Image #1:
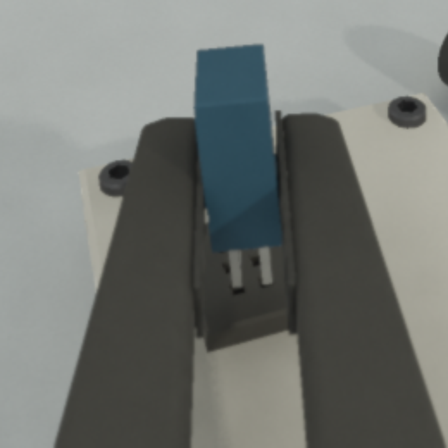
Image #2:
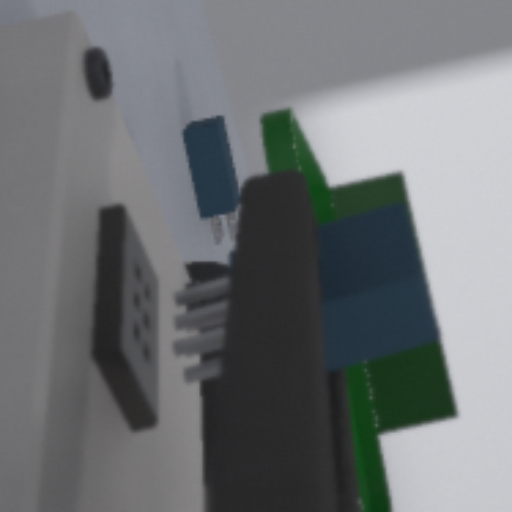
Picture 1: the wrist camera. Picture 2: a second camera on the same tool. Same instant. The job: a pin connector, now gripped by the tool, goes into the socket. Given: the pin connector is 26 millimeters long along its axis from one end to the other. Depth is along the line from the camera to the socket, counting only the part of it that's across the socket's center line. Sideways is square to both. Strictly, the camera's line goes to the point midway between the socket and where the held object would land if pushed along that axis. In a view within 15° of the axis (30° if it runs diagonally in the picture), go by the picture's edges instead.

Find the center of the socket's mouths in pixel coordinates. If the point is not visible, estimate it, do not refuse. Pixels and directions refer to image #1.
[244, 263]
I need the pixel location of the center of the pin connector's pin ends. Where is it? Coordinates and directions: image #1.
[251, 259]
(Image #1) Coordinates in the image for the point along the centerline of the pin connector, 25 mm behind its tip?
[230, 76]
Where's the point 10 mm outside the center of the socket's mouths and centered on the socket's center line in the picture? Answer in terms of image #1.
[239, 197]
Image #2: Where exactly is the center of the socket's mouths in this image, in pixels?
[142, 311]
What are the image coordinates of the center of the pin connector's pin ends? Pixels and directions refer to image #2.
[180, 337]
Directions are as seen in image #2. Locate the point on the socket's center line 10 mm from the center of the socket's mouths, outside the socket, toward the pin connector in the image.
[235, 290]
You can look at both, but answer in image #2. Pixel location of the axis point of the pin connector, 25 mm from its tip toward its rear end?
[417, 269]
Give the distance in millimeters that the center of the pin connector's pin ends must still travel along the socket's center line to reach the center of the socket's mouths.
4 mm
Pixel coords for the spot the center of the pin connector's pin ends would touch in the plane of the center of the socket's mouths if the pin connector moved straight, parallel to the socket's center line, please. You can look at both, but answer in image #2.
[141, 345]
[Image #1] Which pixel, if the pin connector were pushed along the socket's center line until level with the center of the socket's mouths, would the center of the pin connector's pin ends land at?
[253, 286]
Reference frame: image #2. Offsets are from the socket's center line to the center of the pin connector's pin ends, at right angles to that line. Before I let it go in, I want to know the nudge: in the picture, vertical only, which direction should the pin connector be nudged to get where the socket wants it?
Up
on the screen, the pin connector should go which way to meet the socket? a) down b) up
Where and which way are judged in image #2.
b
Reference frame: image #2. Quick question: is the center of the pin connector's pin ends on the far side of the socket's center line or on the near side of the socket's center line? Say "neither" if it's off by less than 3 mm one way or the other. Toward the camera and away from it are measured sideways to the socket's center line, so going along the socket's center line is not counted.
neither
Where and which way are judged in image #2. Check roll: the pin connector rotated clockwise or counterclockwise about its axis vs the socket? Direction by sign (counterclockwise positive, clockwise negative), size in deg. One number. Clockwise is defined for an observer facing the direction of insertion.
-14
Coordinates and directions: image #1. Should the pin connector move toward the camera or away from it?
away
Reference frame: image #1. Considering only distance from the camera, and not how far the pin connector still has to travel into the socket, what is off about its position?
It is too close to the camera
